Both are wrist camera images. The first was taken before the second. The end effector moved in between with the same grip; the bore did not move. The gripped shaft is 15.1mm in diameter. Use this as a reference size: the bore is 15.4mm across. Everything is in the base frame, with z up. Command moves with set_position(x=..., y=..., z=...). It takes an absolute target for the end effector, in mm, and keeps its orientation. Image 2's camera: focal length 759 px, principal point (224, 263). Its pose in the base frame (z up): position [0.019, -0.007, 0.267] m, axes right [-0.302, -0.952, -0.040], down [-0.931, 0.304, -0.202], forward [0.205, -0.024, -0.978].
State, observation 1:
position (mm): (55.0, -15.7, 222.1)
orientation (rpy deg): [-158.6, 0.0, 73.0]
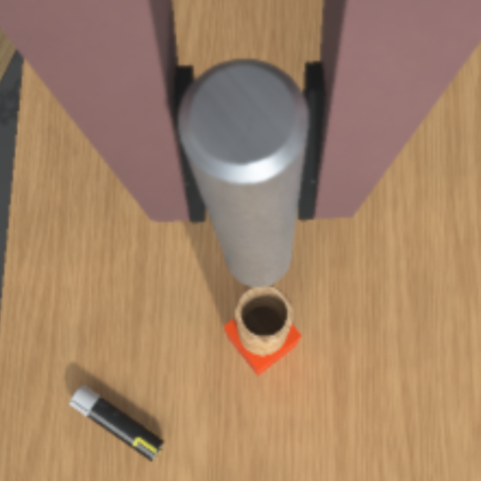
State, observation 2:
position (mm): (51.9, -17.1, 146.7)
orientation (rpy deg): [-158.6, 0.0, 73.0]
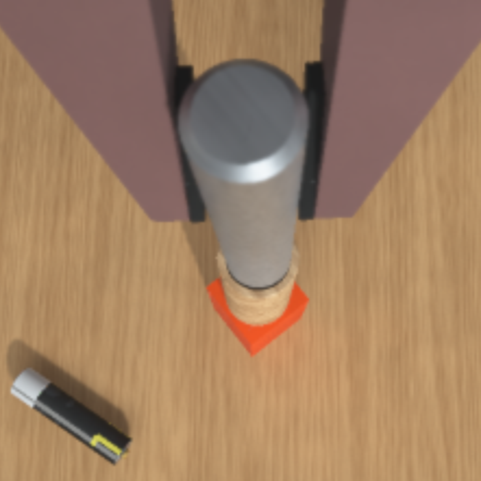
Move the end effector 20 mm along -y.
set_position(x=51.9, y=-37.1, z=146.7)
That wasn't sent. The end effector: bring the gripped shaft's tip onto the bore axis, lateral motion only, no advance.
set_position(x=51.9, y=-17.0, z=146.7)
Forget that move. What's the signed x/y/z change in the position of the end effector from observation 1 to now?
(-3.1, -1.4, -75.4)
